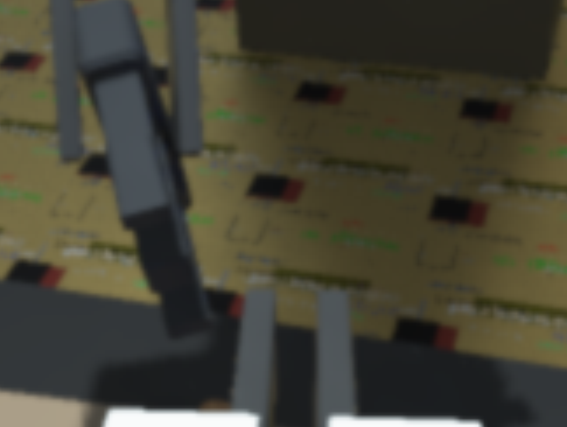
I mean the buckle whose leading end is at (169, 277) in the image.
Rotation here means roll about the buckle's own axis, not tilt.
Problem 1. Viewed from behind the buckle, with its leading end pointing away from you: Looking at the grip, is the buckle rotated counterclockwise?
No

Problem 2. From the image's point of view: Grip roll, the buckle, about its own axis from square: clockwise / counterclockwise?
Counterclockwise

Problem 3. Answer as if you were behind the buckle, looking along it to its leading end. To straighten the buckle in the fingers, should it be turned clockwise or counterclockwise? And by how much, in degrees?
Counterclockwise, 14 deg
